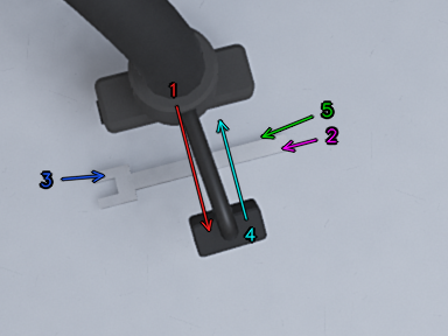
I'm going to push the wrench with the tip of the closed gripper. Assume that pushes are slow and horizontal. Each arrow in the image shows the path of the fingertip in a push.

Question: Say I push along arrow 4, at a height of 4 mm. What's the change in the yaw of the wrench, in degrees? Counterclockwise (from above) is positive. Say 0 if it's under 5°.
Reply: 31
